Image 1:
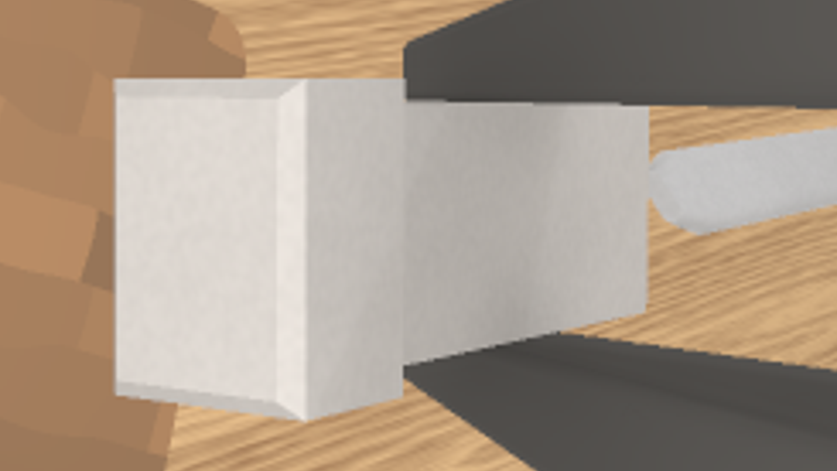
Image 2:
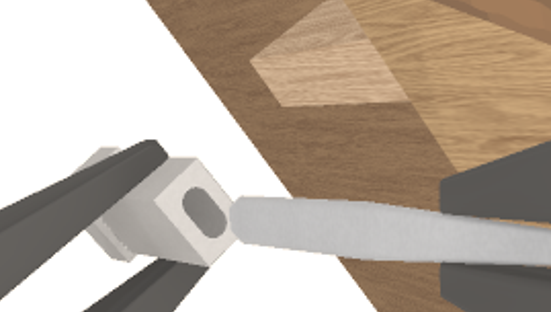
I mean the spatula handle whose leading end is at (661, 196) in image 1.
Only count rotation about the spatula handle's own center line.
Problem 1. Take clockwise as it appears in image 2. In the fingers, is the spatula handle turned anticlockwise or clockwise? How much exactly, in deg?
Anticlockwise, 4°
